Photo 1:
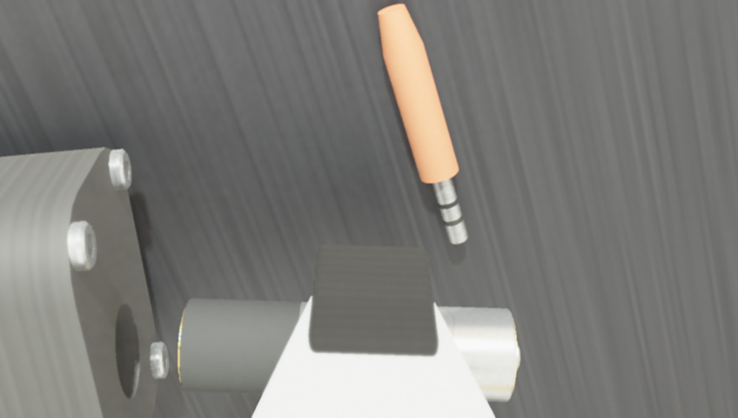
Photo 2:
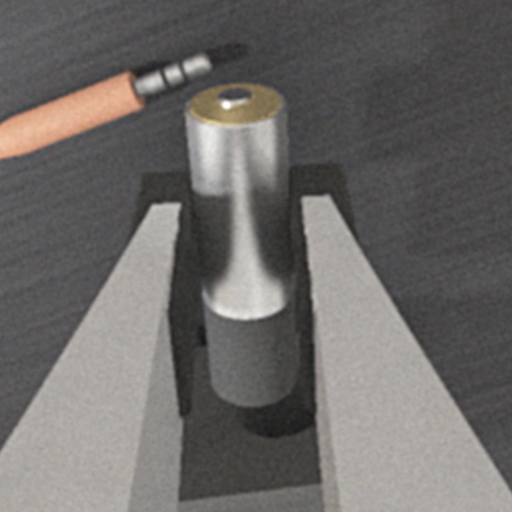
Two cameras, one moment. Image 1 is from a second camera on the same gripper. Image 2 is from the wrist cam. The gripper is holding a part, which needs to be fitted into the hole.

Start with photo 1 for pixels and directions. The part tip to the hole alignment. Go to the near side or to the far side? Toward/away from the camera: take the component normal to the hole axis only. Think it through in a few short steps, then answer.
Photo 1: leading end at (186, 344), hole at (128, 350)
Photo 2: leading end at (254, 376), hole at (281, 406)
Let g be the gap along the axis, d the offset away from photo 1's camera, and s the offset downward in photo 1
s ≈ 0.0 mm
In photo 1 it looks 8.8 mm out along the axis: 0.97 g + 0.24 d = 8.8
In photo 2 it looks -3.4 mm across the axis (right is positive): 0.61 d + 0.79 s = -3.4
Solving: g = 10.5 mm, d = -5.6 mm
=> far side
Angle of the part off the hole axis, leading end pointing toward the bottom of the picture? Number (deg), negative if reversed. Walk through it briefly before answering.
Leading end at (186, 344)
50 mm back along its center line: (509, 355)
If it were straight, that would be at (506, 313)
The difference has a component of 42.0 px toward the bottom of the picture
At about 6.49 px/mm, that's 42.0 / 6.49 = 6.5 mm
Its tail end leans asin(6.5 / 50) = 7° that way, so its leading end points toward the top of the picture
=> -7
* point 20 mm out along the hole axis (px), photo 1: (252, 338)
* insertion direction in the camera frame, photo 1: [-1.00, 0.09, -0.03]
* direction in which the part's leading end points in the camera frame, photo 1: [-1.00, -0.03, -0.02]
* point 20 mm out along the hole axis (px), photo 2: (262, 309)
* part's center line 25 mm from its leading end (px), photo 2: (245, 249)
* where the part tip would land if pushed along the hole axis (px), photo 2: (264, 427)
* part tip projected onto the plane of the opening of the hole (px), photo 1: (119, 351)
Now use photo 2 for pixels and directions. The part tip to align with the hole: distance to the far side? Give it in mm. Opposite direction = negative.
+4.3
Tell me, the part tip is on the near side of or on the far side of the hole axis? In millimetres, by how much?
near side, 4.3 mm
